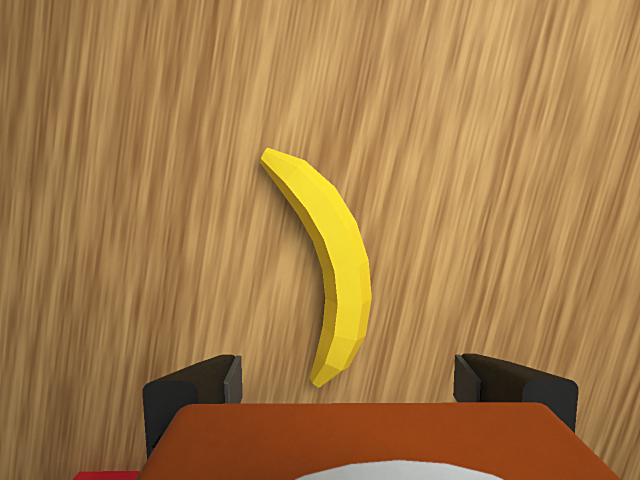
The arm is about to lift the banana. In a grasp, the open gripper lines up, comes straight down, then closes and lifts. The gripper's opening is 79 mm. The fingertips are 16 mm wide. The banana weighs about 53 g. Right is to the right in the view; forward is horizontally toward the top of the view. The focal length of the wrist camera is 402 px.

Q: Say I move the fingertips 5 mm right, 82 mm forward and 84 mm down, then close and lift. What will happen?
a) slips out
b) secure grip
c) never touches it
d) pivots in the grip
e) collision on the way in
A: e

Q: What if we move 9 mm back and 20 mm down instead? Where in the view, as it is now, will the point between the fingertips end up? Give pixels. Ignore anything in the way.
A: (344, 372)

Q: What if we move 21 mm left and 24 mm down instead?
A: (295, 348)
